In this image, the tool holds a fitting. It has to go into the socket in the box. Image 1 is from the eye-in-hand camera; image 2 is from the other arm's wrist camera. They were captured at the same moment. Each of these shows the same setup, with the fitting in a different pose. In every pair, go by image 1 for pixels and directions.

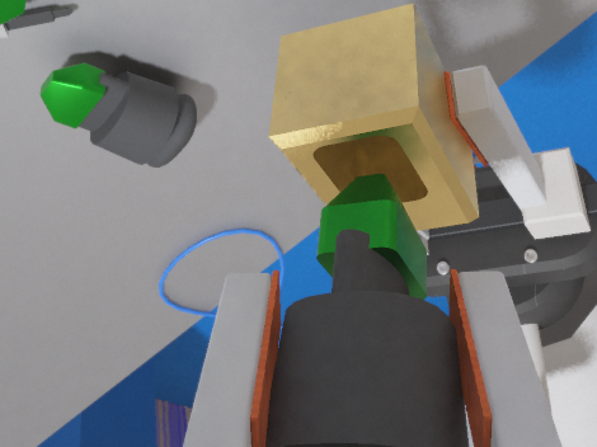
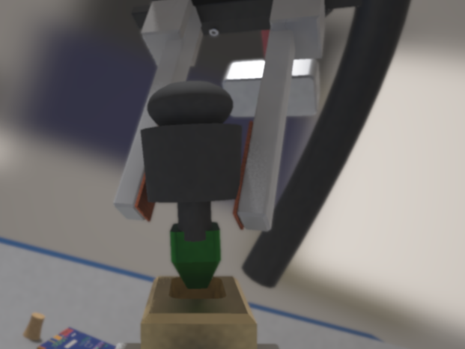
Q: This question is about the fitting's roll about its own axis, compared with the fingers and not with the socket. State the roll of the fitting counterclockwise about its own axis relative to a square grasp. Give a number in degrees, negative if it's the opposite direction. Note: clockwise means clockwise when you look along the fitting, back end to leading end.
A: +20

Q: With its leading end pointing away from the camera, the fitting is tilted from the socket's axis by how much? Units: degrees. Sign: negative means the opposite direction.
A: 0

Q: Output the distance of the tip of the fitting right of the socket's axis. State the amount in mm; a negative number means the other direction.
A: +1

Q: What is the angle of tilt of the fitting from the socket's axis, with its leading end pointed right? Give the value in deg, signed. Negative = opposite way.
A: +2

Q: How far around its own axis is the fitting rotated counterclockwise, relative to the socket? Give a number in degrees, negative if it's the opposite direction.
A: -1

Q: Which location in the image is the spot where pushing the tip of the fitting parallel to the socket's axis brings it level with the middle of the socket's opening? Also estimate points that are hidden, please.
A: (377, 181)

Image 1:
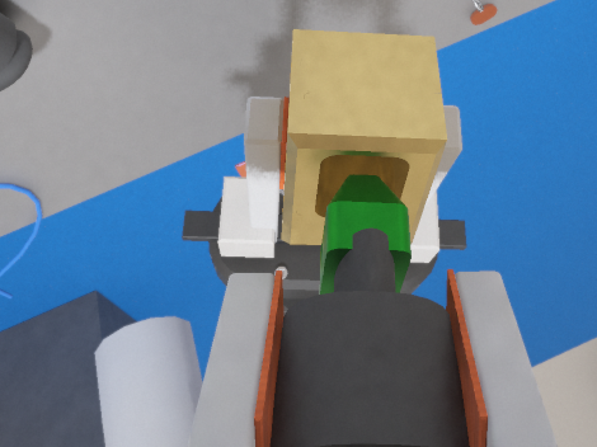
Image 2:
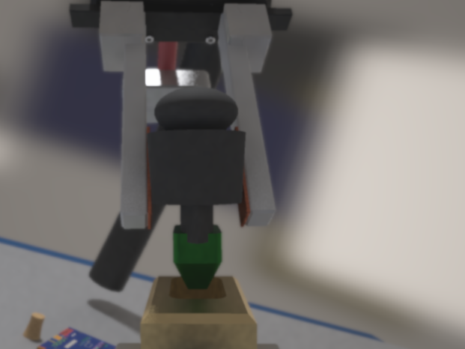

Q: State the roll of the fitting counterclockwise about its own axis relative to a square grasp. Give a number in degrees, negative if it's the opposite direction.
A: -6

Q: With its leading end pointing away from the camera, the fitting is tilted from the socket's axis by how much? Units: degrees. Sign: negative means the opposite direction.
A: +1

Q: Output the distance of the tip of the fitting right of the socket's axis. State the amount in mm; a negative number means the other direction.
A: 0

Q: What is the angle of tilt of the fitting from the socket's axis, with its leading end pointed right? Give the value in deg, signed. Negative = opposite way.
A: 0

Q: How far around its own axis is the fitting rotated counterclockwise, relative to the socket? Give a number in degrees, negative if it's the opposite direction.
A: 0

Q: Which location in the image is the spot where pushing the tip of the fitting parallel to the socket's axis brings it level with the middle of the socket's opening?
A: (361, 186)

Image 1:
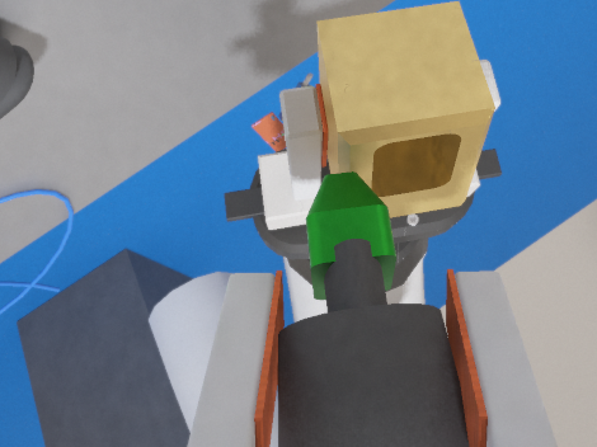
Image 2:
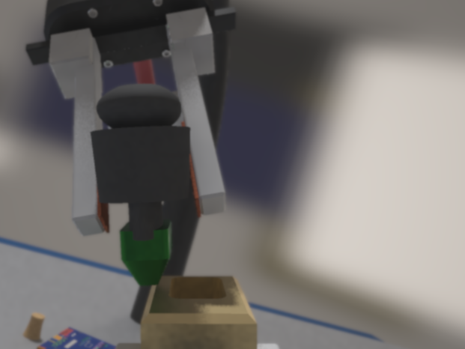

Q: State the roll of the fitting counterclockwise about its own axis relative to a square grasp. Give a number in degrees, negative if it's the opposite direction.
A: -1

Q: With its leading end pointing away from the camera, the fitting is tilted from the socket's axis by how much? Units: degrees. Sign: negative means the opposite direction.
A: -1

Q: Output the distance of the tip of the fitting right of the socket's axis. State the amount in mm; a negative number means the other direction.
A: -18

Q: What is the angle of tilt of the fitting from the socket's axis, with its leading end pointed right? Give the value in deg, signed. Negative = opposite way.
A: +3

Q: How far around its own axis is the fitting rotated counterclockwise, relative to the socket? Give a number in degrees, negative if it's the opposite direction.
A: 0

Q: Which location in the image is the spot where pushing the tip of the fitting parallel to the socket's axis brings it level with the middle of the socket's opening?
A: (339, 176)
